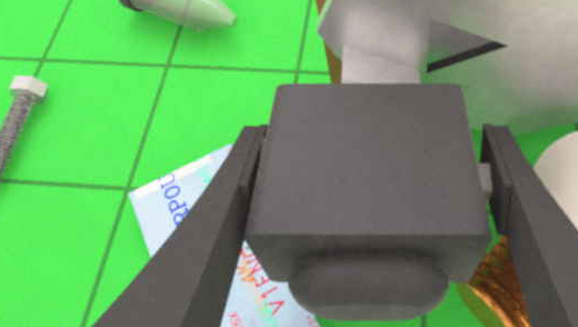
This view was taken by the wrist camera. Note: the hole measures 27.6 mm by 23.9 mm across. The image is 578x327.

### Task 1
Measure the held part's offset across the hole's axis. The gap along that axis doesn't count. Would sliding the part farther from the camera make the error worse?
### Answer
Yes
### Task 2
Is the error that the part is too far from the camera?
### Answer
Yes
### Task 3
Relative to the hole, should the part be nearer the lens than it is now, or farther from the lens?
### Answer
Nearer
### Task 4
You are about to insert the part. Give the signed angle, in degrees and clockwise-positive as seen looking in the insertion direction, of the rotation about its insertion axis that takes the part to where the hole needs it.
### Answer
-2°
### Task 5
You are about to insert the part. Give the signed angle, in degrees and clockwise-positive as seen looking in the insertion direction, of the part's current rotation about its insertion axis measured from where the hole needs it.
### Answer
+2°
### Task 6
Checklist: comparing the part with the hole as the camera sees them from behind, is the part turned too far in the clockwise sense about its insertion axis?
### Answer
Yes
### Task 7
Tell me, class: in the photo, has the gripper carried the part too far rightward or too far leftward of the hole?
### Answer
It has carried it too far leftward.
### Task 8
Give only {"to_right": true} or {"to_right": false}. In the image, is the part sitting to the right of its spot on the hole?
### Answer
{"to_right": false}
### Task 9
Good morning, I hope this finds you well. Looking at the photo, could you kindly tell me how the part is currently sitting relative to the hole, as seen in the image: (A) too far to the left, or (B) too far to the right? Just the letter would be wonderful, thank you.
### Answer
A
